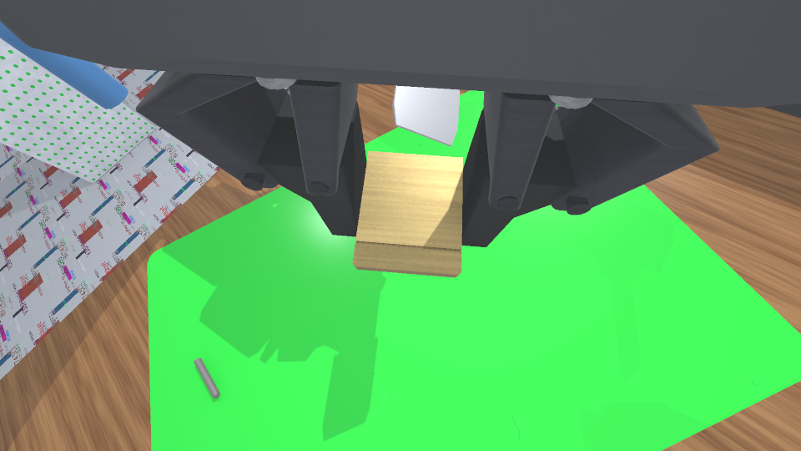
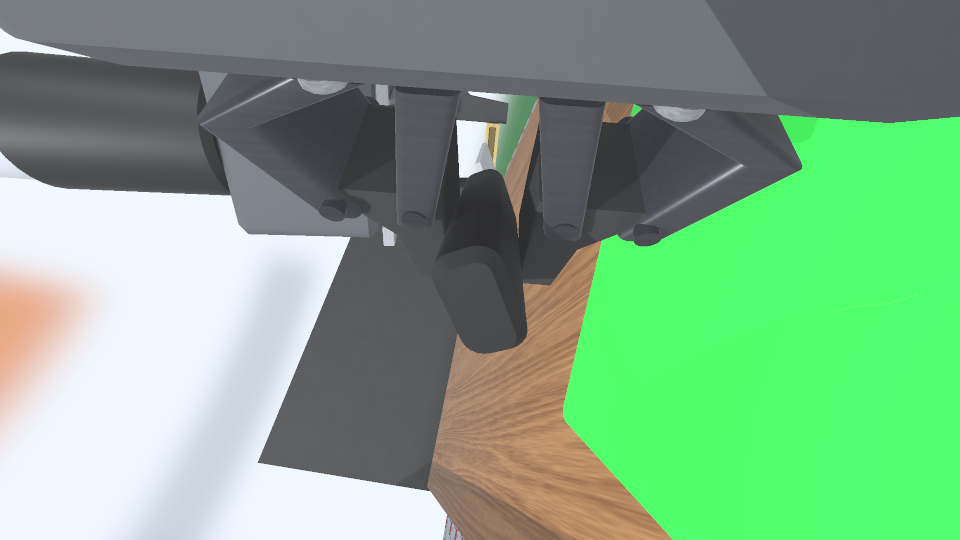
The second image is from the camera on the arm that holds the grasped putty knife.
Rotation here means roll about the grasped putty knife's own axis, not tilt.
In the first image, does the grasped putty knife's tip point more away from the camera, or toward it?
toward
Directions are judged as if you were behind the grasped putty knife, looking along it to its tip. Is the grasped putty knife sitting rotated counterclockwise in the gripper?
yes
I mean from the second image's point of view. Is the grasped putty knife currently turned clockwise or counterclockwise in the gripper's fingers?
counterclockwise
